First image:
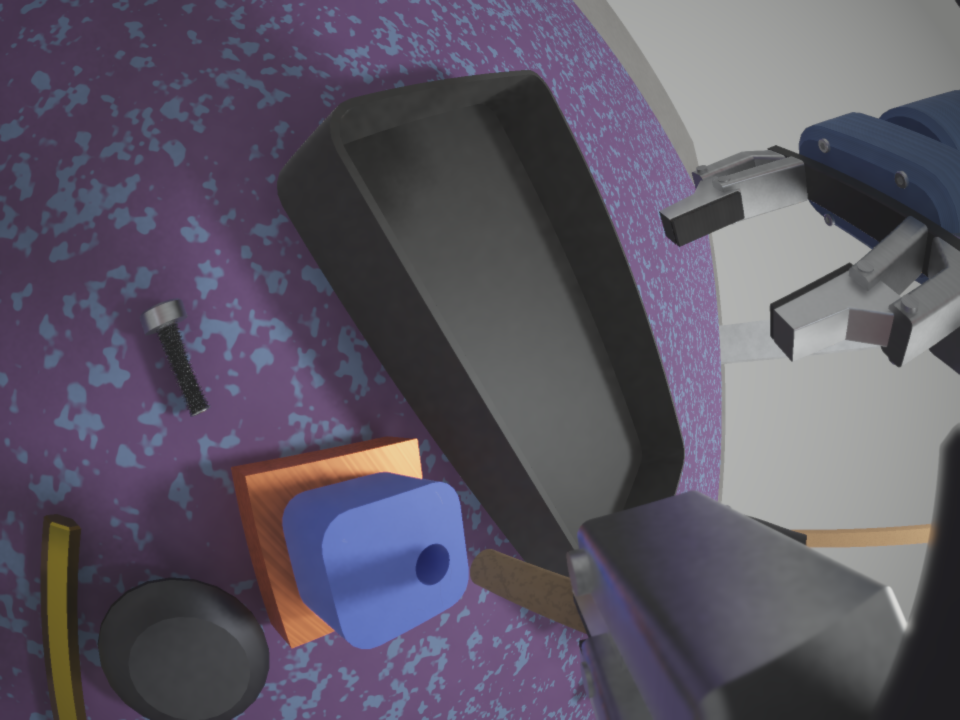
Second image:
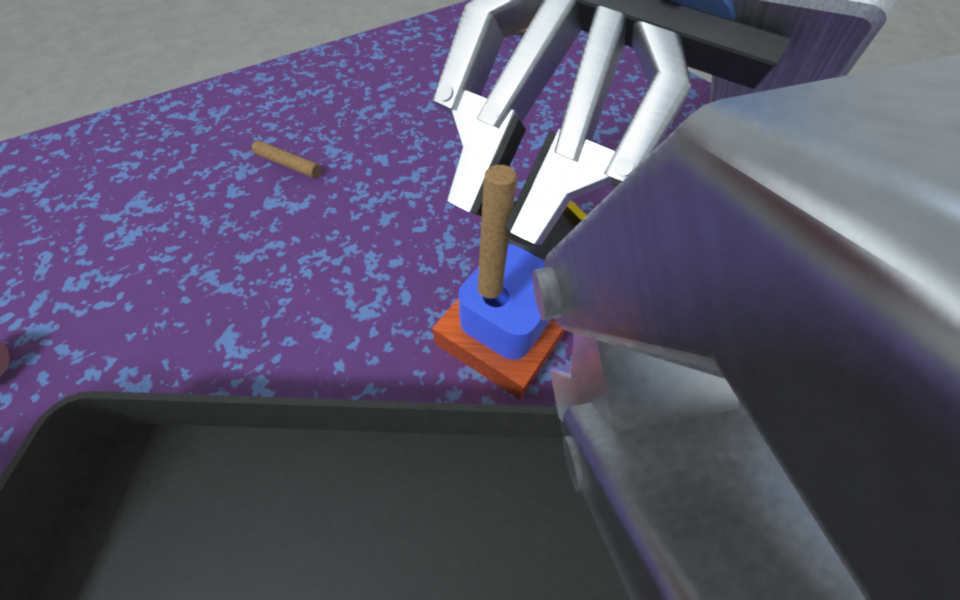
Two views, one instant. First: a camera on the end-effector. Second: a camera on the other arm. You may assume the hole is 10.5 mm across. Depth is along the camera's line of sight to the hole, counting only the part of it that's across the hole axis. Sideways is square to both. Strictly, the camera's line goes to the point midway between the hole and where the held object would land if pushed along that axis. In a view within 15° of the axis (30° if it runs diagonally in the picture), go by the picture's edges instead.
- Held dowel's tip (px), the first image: [483, 566]
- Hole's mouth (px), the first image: [433, 564]
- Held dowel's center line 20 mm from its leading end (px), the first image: [553, 596]
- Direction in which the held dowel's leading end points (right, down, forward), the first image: [-0.66, 0.04, 0.75]
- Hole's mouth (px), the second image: [495, 295]
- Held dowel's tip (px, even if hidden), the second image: [489, 289]
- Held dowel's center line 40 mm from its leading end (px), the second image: [498, 197]
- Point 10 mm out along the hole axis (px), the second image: [497, 280]
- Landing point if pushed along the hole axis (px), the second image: [488, 305]
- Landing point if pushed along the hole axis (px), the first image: [449, 555]
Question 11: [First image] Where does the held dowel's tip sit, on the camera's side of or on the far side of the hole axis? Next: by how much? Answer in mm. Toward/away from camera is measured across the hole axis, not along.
Far side, 4.0 mm
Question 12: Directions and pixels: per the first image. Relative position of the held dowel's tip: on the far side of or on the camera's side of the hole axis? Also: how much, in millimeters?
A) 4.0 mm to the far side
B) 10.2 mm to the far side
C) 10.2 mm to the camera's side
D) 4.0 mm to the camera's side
A
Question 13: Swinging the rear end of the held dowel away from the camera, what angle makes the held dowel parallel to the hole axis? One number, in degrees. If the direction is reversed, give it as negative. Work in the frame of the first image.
3
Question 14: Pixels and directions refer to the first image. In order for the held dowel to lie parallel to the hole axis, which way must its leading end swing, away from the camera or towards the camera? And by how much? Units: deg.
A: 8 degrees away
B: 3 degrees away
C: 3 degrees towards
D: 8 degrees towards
C
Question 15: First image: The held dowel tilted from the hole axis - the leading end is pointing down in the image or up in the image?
Up
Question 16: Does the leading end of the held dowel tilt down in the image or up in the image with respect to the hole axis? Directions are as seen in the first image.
Up
